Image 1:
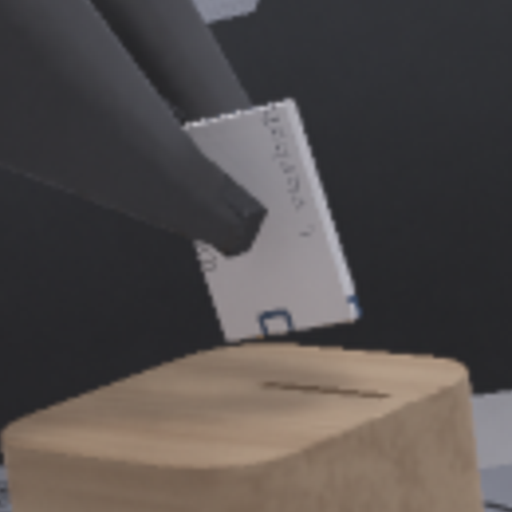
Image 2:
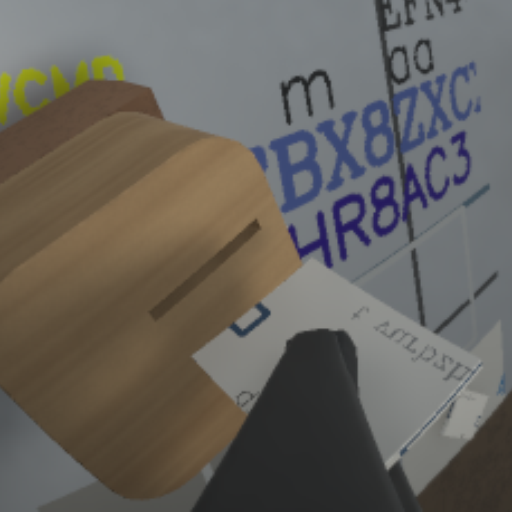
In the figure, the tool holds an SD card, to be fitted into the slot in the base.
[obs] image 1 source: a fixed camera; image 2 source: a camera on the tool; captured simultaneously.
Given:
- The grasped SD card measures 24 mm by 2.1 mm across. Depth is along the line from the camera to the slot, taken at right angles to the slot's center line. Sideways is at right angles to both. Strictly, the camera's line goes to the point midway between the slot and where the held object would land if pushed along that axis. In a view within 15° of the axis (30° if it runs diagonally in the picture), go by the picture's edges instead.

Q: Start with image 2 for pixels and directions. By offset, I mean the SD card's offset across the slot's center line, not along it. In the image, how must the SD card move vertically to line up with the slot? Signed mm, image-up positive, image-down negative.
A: +2.3 mm

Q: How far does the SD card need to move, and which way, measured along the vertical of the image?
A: 2.3 mm toward the top

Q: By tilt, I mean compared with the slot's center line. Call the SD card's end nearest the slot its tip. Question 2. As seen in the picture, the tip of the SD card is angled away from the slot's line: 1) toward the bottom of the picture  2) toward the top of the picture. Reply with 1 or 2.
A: 2

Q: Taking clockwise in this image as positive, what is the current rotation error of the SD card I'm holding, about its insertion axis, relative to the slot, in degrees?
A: -4°

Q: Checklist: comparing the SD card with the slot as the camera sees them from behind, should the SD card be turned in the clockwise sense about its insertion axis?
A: Yes

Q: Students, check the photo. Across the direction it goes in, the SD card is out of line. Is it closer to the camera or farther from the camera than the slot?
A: Farther

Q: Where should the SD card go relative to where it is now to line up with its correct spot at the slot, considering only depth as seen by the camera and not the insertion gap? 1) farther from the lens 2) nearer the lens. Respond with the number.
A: 2
